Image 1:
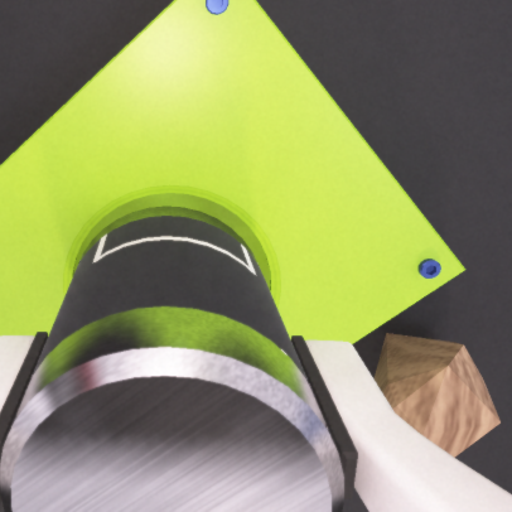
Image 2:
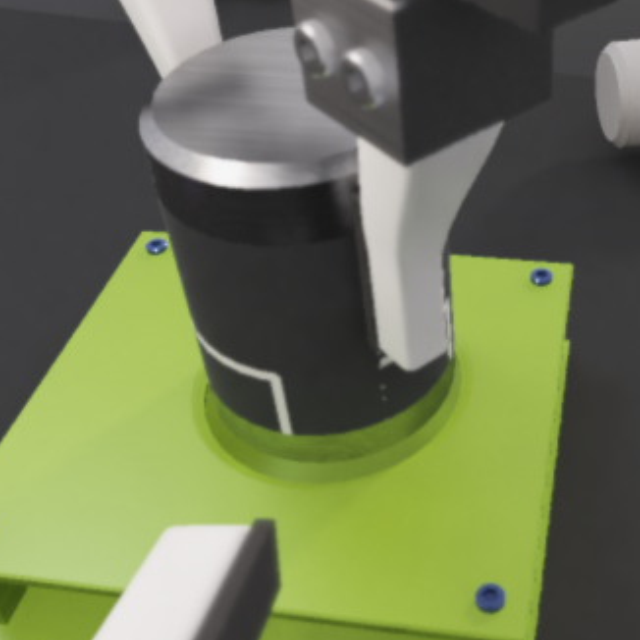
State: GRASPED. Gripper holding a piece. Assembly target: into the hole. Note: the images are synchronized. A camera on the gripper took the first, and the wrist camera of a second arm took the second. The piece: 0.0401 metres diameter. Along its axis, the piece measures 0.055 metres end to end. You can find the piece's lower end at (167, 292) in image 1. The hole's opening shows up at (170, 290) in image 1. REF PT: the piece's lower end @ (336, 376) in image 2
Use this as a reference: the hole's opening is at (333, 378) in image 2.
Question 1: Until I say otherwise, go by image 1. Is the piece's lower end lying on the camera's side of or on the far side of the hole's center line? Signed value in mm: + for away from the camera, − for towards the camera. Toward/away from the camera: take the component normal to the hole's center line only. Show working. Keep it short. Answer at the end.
Image 1: leading end at (167, 292), hole at (170, 290)
Image 2: leading end at (336, 376), hole at (333, 378)
Let g be the gap along the axis, d the offset away from image 1's camera, and s the offset to the right in image 1
s ≈ -0.7 mm
In image 1 it looks 0.5 mm out along the axis: 0.45 g + 0.89 d + 0.01 s = 0.5
In image 2 it looks 0.1 mm out along the axis: 0.71 g + 0.34 d + 0.61 s = 0.1
Solving: g = 0.6 mm, d = 0.3 mm
Answer: 0.3
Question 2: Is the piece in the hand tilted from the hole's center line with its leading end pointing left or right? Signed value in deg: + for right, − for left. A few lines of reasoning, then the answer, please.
Leading end at (167, 292)
50 mm back along its center line: (167, 479)
If it were straight, that would be at (170, 481)
The difference has a component of 2.4 px left
At about 8.22 px/mm, that's 2.4 / 8.22 = 0.3 mm
Its tail end leans asin(0.3 / 50) = 0° that way
Answer: 0
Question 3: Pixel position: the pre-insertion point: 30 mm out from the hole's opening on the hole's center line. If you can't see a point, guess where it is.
(172, 375)
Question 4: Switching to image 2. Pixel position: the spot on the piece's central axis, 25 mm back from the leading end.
(317, 261)
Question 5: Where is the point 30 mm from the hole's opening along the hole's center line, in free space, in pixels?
(310, 236)
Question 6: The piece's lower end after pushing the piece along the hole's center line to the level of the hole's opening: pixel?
(336, 379)
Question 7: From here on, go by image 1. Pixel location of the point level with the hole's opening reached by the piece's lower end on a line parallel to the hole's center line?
(167, 291)
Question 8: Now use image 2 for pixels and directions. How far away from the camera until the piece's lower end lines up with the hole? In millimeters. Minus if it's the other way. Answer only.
0.5
